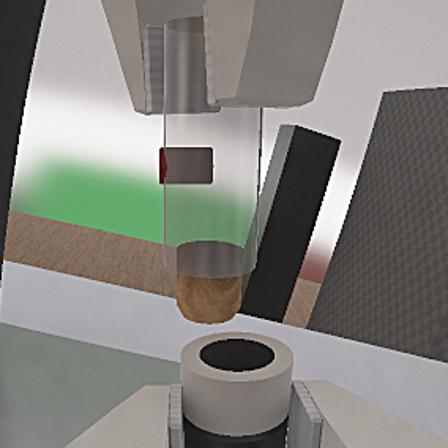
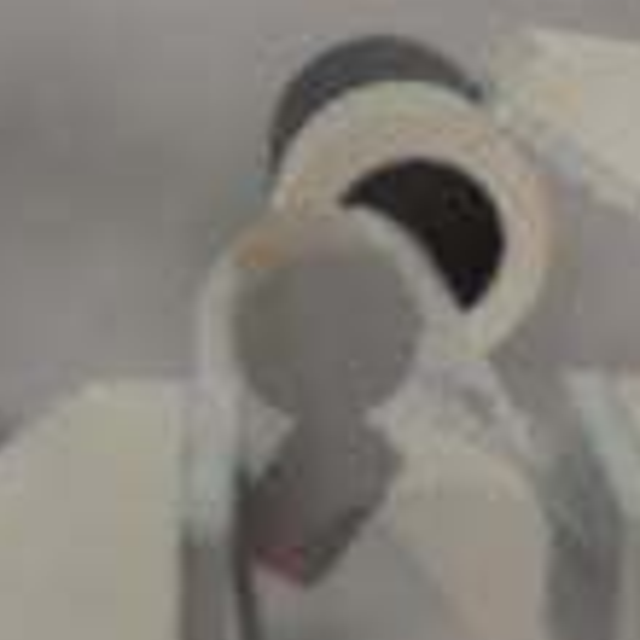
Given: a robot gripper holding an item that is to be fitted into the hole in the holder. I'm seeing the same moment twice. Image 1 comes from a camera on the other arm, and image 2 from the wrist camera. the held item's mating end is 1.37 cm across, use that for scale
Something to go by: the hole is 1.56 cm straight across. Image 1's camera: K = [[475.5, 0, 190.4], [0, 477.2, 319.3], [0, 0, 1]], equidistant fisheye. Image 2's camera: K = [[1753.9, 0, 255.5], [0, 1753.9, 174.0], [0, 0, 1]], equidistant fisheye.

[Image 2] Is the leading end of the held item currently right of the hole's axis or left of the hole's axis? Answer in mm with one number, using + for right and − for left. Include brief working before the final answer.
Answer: Leading end at (306, 277), hole at (415, 246)
Gap along the axis ≈ 6.2 mm
Pushed straight in, it lands at (303, 253)
Its miss has a component of 110.2 px left
Scale that way ≈ 11.78 px/mm
Offset = 110.2 / 11.78 = 9.4 mm
So: -9.4
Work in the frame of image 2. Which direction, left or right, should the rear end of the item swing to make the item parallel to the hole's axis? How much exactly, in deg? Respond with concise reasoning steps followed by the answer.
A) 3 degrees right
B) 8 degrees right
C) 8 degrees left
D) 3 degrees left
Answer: Leading end at (306, 277)
50 mm back along its center line: (404, 568)
If it were straight, that would be at (349, 571)
The difference has a component of 54.2 px right
At about 18.21 px/mm, that's 54.2 / 18.21 = 3.0 mm
Its rear end leans asin(3.0 / 50) = 3° that way, so its leading end points left
So: D
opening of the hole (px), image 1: (237, 354)
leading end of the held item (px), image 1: (208, 312)
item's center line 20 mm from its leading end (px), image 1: (210, 221)
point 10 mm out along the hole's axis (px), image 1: (237, 308)
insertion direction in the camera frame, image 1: [0.02, 0.93, 0.37]
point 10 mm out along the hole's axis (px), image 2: (428, 284)
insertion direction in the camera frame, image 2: [-0.02, -0.27, 0.96]
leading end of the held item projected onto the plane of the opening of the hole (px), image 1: (208, 339)
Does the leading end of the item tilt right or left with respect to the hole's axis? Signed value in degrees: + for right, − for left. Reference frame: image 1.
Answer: -2
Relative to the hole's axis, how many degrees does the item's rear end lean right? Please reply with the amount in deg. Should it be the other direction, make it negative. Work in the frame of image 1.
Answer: 2
